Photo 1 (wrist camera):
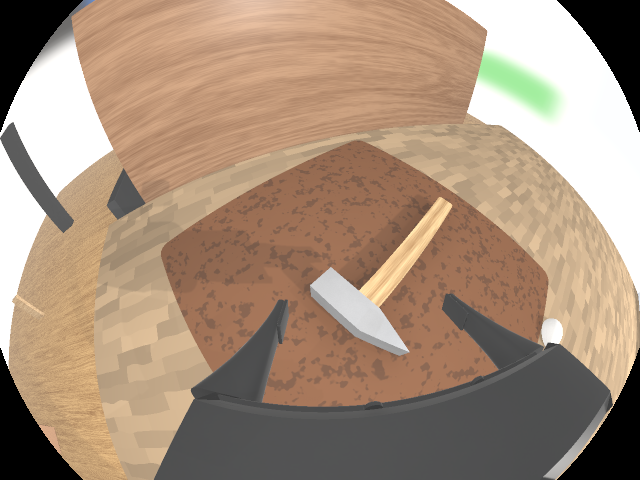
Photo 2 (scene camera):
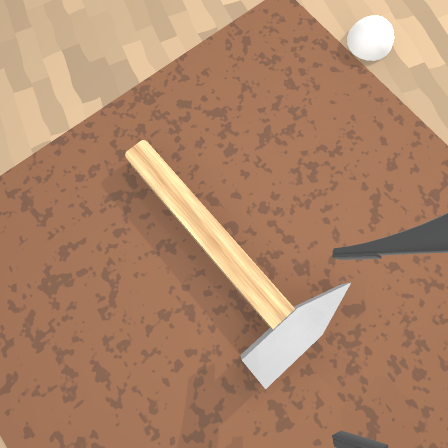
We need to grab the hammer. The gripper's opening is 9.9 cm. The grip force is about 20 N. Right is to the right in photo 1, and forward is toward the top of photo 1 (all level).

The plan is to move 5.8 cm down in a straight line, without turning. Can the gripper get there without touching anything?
Yes.
